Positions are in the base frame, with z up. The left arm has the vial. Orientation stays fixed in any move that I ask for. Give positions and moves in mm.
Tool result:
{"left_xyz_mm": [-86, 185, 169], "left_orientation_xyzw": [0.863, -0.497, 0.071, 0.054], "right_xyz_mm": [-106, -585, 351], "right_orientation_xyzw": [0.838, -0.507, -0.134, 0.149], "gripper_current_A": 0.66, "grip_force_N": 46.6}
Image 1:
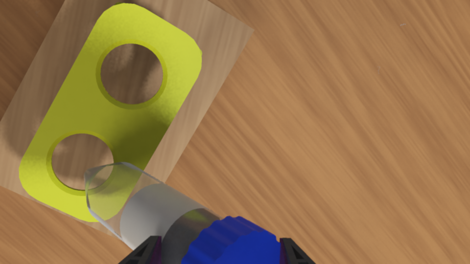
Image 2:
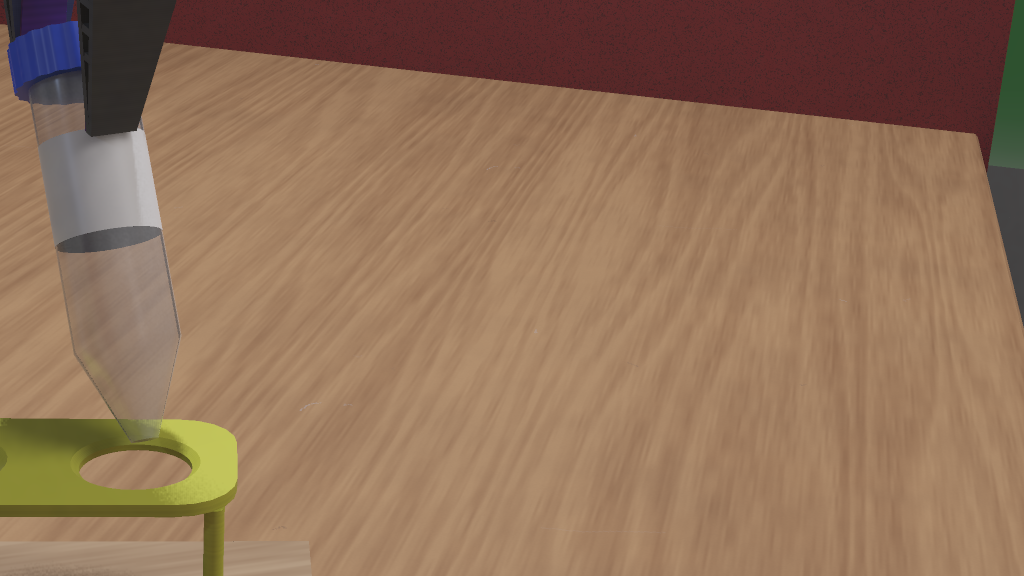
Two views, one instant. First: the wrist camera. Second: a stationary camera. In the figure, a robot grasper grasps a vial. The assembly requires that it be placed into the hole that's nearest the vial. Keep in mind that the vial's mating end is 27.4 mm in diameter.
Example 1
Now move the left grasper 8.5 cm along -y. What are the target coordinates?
[-86, 100, 169]
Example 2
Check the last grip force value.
46.6 N
